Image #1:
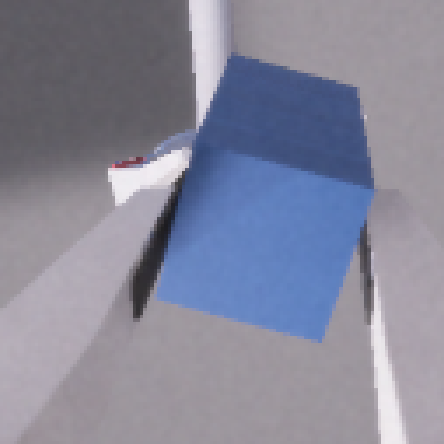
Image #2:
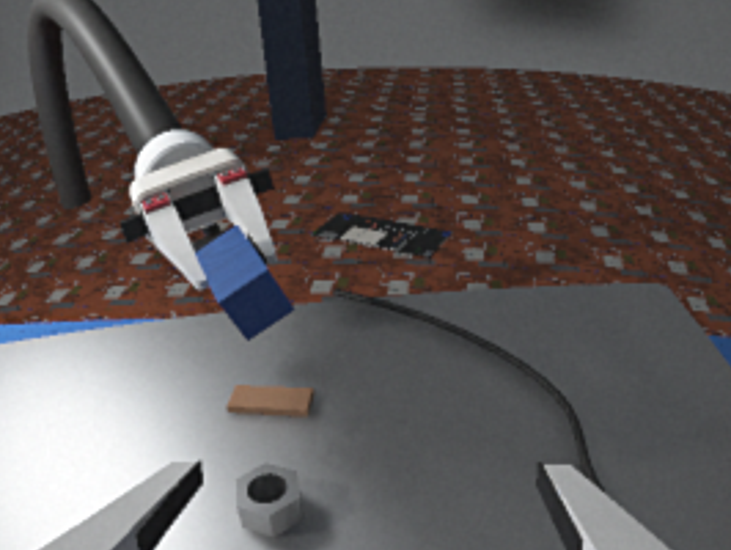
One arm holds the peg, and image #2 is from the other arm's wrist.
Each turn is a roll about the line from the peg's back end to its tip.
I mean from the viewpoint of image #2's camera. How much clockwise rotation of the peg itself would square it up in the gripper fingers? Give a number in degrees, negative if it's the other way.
16
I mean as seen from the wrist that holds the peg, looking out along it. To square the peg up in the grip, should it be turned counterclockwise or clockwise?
Counterclockwise
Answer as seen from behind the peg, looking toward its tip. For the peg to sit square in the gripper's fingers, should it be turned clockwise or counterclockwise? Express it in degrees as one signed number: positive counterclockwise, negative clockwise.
16
